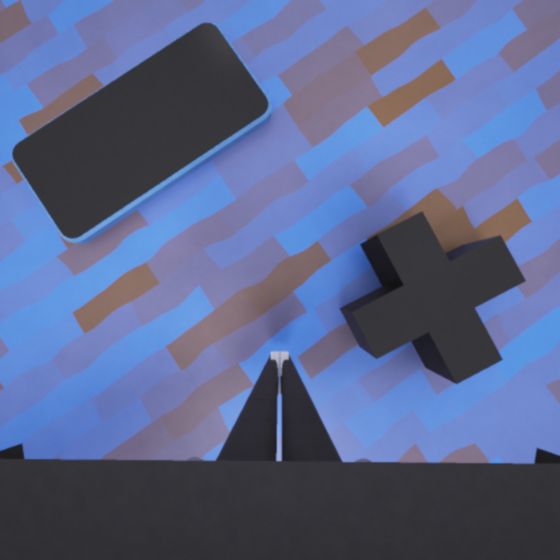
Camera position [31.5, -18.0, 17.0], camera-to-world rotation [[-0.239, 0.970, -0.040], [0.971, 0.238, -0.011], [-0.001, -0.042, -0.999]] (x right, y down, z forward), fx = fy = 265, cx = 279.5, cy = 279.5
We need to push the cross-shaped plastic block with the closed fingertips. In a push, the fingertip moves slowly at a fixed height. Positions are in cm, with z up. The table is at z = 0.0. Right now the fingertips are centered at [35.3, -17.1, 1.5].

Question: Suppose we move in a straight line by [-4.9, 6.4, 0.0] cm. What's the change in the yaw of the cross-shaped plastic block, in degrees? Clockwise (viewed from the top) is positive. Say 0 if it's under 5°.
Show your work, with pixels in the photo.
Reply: The push goes from [279, 359] to [406, 302].
In the photo, it goes mostly right.
The center of mass is at [423, 295].
The push's line passes through the center of mass.
Pushing right, through the center of mass, slides it with almost no turn.
Answer: 0
